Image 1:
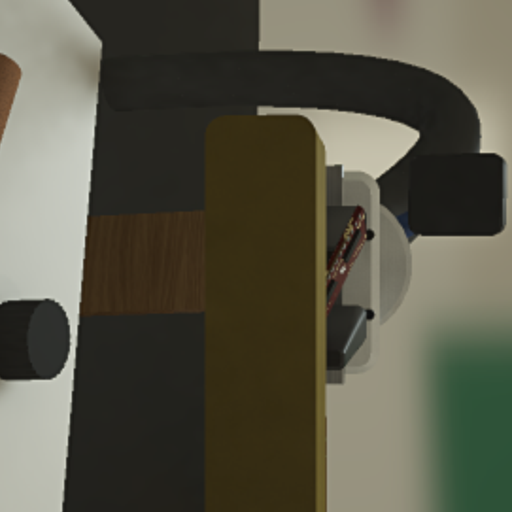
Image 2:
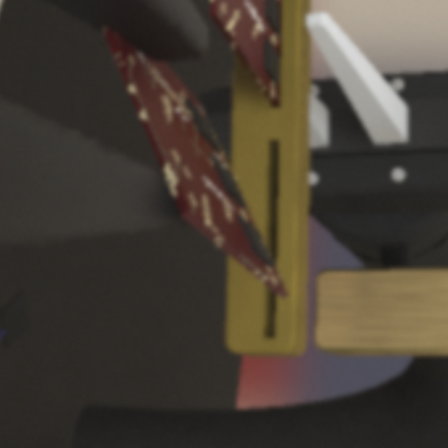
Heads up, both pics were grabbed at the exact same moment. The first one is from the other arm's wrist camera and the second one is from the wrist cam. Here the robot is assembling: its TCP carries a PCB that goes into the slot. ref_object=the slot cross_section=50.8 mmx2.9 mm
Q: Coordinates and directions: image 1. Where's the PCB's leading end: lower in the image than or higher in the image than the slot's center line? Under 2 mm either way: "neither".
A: Lower

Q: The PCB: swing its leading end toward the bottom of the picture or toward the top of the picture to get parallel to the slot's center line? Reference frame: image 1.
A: Down

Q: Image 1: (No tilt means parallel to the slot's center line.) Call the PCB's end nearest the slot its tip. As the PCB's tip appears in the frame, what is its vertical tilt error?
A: Tip tilted up

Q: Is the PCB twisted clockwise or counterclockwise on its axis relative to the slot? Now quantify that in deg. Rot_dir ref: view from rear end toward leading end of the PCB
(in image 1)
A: Counterclockwise, 27 degrees

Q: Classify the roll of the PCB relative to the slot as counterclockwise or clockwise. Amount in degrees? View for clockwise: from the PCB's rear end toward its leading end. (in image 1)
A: Counterclockwise, 27 degrees

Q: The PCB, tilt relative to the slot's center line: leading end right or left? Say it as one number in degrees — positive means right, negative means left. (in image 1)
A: 1

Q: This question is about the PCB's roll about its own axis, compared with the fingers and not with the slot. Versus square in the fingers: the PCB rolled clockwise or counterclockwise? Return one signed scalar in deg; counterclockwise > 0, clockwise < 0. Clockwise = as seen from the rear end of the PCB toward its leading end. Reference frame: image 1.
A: 27
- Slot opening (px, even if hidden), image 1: (291, 295)
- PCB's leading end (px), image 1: (312, 301)
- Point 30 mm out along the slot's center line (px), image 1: (311, 290)
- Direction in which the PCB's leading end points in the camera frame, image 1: [-0.05, -0.07, -1.00]
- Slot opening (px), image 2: (272, 236)
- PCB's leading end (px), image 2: (240, 197)
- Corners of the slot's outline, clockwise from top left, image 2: (268, 139), (279, 139), (275, 338), (263, 338)
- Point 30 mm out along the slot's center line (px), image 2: (241, 211)
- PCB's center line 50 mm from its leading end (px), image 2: (157, 109)
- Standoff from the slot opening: 0.0316 m
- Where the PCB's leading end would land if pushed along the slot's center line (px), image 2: (272, 226)
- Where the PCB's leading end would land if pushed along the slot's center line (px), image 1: (291, 310)

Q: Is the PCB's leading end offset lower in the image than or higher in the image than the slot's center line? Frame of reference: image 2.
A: Higher

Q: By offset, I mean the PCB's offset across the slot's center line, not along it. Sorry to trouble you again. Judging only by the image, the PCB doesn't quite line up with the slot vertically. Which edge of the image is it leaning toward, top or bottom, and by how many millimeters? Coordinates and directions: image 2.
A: Top, 2.7 mm
